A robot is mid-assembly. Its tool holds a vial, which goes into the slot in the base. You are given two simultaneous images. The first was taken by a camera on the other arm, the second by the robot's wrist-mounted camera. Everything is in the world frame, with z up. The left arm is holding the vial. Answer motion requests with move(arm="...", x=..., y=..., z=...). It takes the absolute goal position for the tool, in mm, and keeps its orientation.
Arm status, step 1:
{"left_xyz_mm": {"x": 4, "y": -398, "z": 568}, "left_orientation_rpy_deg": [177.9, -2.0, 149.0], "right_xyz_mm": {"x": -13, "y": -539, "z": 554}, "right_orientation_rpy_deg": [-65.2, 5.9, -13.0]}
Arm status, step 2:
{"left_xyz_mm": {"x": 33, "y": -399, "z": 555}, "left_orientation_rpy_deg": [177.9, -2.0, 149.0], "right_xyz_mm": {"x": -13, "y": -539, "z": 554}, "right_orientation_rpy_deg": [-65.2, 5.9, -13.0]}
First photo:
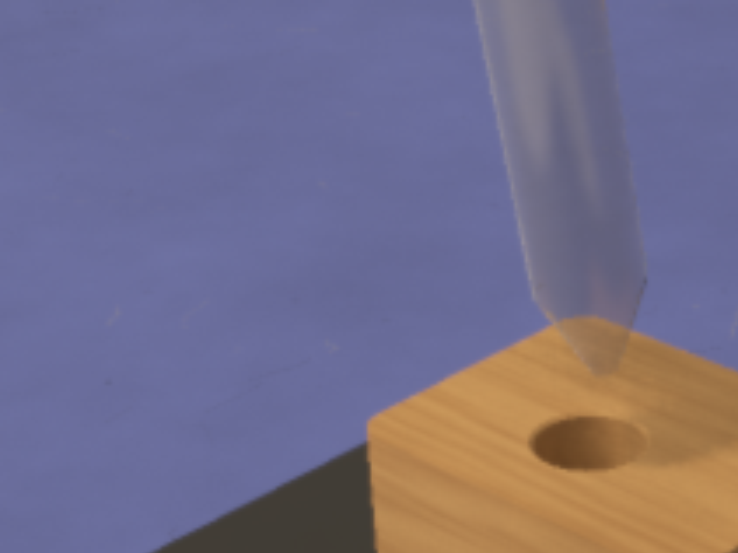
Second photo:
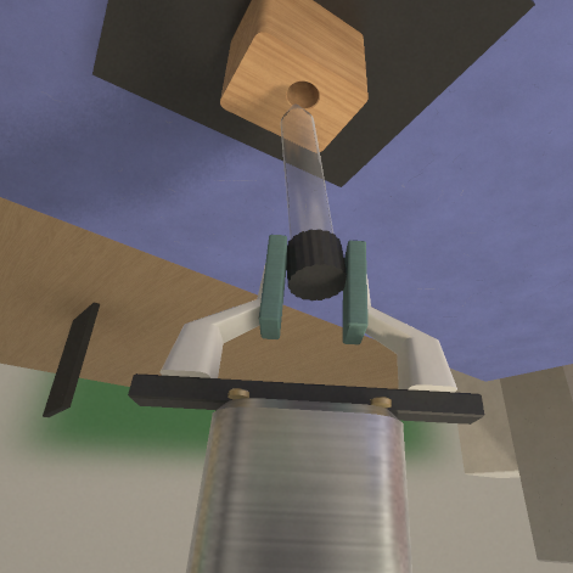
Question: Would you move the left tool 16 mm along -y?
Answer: move(arm="left", x=33, y=-415, z=555)
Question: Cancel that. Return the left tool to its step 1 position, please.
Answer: move(arm="left", x=4, y=-398, z=568)
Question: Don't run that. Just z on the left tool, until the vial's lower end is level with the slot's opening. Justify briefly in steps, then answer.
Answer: Now at {"x": 33, "y": -399, "z": 555}
Move by {"x": 0, "y": 0, "z": -13}
x: 33 + 0 = 33
y: -399 + 0 = -399
z: 555 - 13 = 542
Answer: move(arm="left", x=33, y=-399, z=542)
